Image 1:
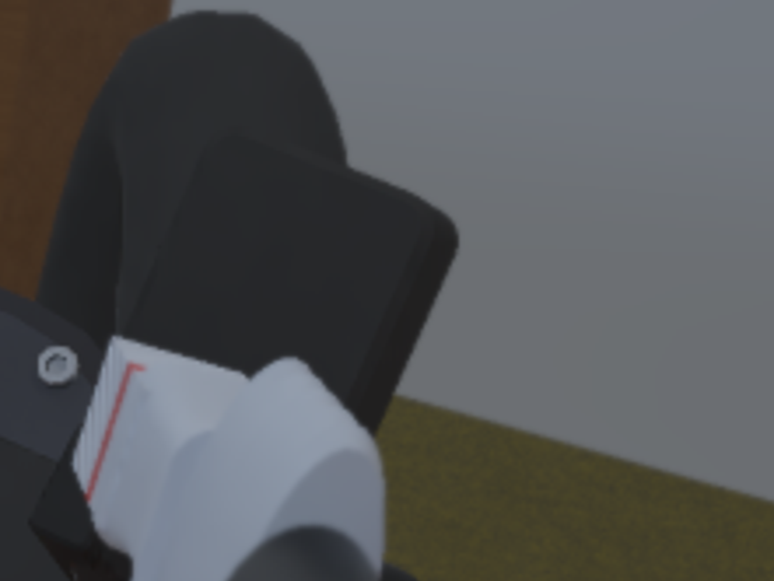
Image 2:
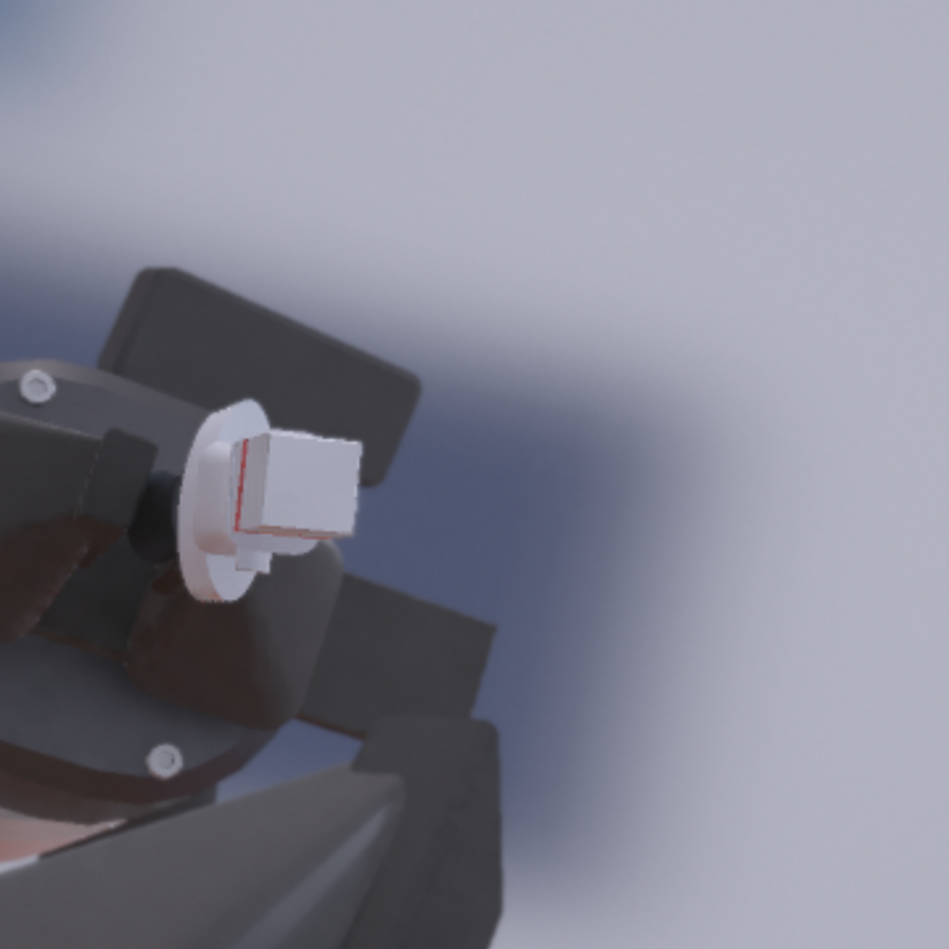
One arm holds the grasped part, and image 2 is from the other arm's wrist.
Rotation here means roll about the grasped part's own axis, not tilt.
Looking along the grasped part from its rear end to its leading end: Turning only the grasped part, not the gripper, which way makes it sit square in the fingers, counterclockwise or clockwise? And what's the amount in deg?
Counterclockwise, 15°
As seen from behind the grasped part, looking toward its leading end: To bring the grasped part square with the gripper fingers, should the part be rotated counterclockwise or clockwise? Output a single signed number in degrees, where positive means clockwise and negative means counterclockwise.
-15
